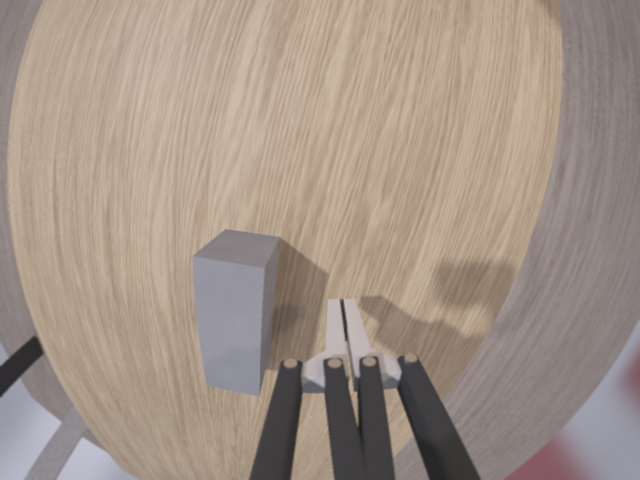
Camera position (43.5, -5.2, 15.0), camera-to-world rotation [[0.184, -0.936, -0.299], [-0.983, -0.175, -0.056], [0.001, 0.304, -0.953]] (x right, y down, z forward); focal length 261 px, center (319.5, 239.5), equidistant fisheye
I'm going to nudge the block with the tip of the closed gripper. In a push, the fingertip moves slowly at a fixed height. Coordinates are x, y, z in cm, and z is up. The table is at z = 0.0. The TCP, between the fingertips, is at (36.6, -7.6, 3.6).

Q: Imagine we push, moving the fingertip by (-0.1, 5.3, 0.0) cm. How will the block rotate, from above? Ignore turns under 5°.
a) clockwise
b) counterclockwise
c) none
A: b
